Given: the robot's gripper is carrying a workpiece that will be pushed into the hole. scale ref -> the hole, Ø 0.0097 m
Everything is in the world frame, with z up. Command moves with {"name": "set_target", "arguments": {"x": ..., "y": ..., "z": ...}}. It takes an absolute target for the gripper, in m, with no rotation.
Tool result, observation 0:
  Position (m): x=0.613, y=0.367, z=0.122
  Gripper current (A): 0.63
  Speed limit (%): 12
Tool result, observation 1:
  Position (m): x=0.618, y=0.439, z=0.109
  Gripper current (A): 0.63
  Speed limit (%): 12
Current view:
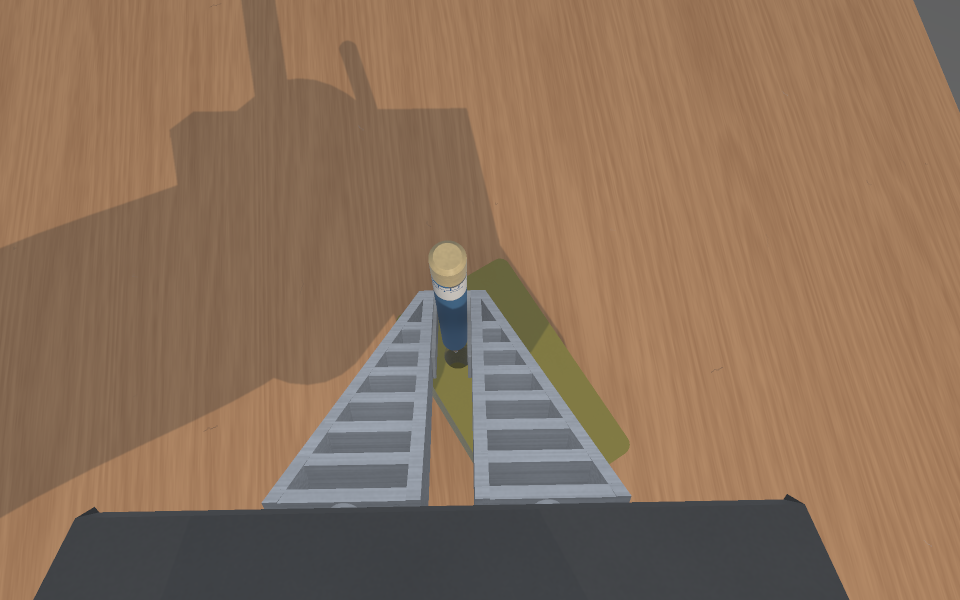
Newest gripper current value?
0.63 A
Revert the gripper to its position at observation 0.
{"name": "set_target", "arguments": {"x": 0.613, "y": 0.367, "z": 0.122}}
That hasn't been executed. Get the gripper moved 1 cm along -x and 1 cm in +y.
{"name": "set_target", "arguments": {"x": 0.608, "y": 0.449, "z": 0.109}}
